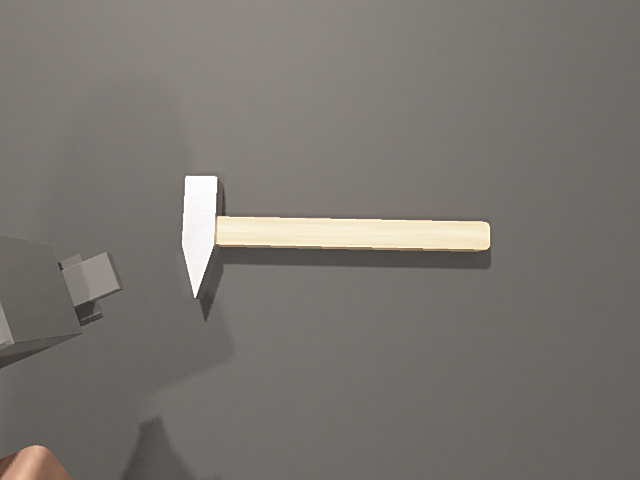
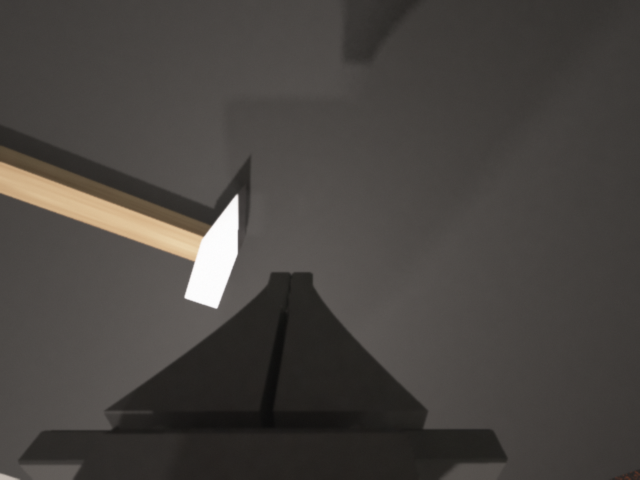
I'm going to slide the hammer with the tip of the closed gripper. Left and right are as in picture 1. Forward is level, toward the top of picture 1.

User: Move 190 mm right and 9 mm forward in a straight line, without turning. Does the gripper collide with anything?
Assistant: No
